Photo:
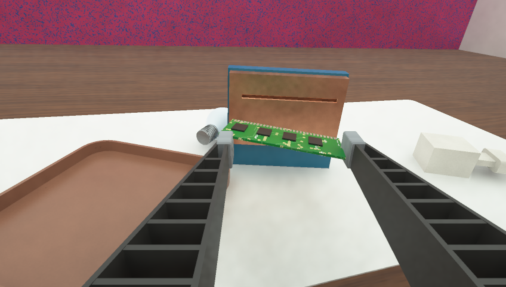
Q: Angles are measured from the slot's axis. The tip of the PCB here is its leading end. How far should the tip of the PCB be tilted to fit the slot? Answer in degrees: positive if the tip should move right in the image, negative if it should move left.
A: -7°
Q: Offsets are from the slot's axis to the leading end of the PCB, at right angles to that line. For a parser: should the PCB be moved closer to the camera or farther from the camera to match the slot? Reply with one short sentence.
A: It should be moved closer to the camera.
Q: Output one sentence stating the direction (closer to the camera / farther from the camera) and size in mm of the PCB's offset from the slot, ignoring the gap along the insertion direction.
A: The PCB is 7 mm farther from the camera.
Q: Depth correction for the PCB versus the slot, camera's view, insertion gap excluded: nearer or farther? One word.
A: nearer
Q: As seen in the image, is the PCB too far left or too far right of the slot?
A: Too far left
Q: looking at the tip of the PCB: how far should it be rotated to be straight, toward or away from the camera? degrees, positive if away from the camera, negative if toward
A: -11°
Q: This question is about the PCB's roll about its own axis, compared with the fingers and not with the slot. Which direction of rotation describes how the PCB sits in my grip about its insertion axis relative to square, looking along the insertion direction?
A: Clockwise
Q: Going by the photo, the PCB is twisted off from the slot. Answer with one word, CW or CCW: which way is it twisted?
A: CW
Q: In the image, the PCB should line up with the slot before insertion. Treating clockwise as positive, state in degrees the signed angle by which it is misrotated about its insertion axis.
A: +4°
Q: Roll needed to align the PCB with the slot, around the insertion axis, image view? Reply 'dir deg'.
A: ccw 4
